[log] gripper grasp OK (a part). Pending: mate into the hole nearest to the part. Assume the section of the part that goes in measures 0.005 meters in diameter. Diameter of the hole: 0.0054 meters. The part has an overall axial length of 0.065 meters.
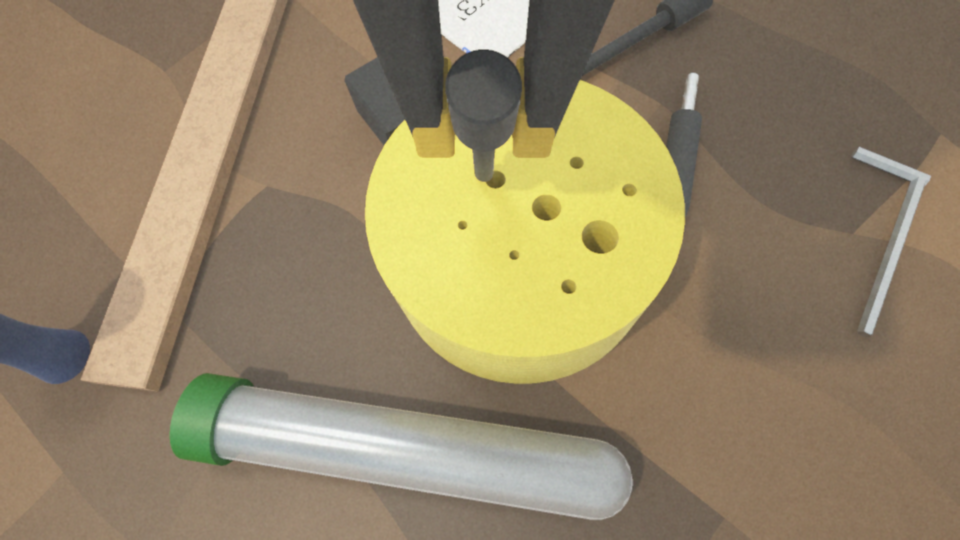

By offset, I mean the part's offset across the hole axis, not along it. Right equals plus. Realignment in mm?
2.9 mm
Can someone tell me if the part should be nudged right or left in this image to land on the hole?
It should be nudged right.
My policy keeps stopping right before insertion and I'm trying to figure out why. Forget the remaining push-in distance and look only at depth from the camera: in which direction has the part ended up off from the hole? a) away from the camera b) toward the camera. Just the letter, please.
a
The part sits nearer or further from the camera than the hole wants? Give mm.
Further, 1.8 mm.
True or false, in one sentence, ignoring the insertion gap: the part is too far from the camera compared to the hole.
True, it is too far from the camera.
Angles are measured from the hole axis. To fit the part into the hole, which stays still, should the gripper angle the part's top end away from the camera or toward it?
Angle the top end 20 degrees away from the camera.
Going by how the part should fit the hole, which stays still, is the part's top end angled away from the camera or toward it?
The top end is angled 20 degrees toward the camera.
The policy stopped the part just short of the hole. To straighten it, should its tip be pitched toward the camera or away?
Its tip should be pitched toward the camera.
